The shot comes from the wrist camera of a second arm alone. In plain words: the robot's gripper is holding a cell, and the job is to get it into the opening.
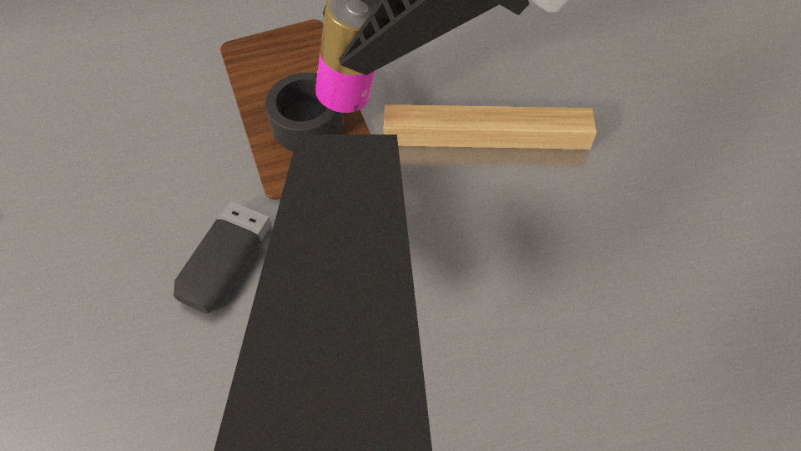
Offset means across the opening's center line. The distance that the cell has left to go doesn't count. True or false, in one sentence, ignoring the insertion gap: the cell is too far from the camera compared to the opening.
False, it is not too far from the camera.
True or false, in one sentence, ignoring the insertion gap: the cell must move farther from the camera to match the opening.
True, it must move farther from the camera.
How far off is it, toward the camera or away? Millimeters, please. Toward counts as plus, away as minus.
+4.0 mm
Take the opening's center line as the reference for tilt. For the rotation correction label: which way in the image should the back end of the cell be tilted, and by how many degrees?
Left, 12°
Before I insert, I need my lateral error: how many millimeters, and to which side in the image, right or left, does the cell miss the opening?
19.4 mm, right
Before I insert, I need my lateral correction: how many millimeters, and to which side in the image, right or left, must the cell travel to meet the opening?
19.4 mm, left
